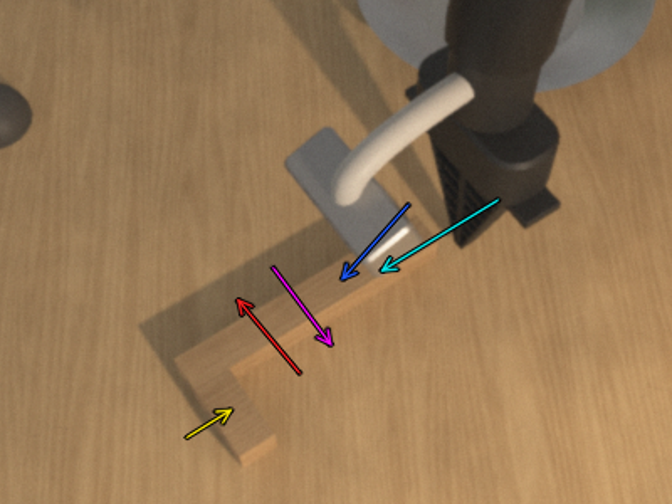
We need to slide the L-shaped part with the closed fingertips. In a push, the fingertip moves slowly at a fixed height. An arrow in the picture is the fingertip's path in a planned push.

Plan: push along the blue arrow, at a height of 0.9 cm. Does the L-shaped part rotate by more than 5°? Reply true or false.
true
